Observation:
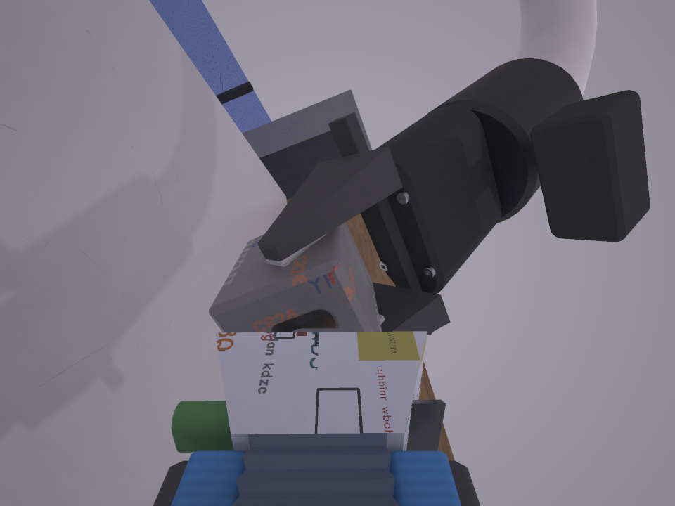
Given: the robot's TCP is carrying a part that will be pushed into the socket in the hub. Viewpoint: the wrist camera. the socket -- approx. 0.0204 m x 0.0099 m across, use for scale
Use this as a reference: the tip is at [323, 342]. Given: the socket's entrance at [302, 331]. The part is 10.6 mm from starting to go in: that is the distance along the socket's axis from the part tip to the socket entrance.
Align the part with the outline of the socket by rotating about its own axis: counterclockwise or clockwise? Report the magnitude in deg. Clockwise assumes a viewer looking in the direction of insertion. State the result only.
Counterclockwise, 23 degrees

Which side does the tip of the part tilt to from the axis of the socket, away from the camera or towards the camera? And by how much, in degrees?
Away, 2 degrees

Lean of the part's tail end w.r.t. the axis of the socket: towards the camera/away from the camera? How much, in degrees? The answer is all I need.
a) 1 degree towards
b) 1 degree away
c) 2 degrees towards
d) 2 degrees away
c

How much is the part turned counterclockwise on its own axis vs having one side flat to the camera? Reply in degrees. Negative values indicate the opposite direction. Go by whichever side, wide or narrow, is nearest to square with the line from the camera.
3

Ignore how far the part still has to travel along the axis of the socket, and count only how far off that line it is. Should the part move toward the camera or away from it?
away

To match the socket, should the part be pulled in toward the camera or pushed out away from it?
Pushed out

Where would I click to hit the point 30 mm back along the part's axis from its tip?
[319, 446]

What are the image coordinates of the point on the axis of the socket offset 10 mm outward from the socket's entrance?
[299, 355]

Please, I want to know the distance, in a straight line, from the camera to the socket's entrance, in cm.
10.5 cm

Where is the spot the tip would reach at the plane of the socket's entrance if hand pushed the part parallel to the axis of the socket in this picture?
[325, 317]
